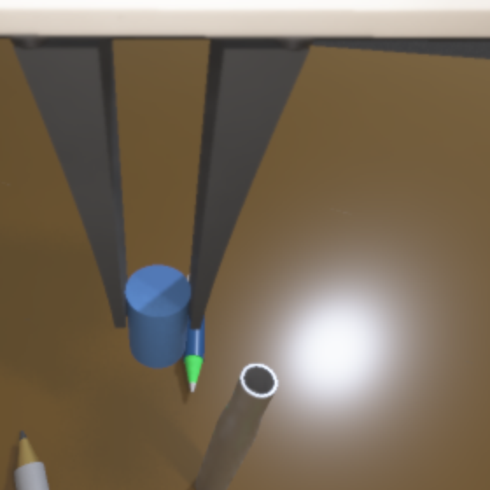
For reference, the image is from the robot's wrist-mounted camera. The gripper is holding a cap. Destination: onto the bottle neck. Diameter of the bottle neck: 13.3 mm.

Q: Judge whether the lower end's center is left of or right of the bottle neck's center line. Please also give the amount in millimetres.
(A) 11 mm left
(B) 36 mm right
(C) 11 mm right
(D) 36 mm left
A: D

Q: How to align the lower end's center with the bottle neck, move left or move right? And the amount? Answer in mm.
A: 36 mm right

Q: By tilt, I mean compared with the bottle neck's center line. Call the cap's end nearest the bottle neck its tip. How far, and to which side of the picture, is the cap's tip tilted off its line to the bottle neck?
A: 2.0° to the right
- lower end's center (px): [157, 343]
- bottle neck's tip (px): [259, 379]
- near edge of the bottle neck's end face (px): [256, 396]
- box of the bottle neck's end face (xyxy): [240, 363, 278, 397]
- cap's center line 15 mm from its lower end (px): [157, 318]
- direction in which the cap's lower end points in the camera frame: [0.00, 0.64, 0.77]
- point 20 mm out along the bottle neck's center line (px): [272, 350]
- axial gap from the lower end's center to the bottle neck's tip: 13 mm
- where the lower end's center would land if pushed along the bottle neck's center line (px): [156, 361]
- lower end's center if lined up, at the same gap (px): [267, 362]
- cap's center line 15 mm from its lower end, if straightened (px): [159, 318]
